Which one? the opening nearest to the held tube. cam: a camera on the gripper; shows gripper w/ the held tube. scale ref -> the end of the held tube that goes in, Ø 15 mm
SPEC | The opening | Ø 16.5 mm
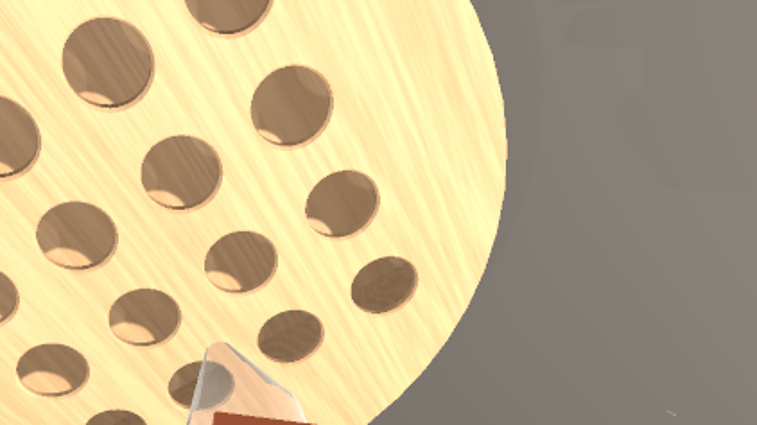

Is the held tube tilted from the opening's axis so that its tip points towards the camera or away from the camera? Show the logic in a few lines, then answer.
If it were straight, the held tube would be seen about 40° from end-on
It's seen about 45° from end-on
Its tail end leans 45 - 40 = 5° away from the camera, so its tip points towards the camera
Answer: towards
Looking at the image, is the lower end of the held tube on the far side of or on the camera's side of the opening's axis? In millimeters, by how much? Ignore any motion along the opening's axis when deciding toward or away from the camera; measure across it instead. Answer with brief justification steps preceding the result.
Tip at (218, 352), opening at (107, 65)
Gap along the axis ≈ 84.0 mm
Pushed straight in, it lands at (139, 69)
Its miss has a component of 10.9 px away from the camera
Scale that way ≈ 5.49 px/mm
Offset = 10.9 / 5.49 = 2.0 mm
Answer: far side, 2.0 mm
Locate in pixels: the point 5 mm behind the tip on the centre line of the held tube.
(227, 379)
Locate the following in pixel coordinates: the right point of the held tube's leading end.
(232, 348)
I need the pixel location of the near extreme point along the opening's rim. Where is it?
(95, 20)
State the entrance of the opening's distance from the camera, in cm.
19.6 cm
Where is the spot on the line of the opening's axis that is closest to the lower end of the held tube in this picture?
(173, 351)
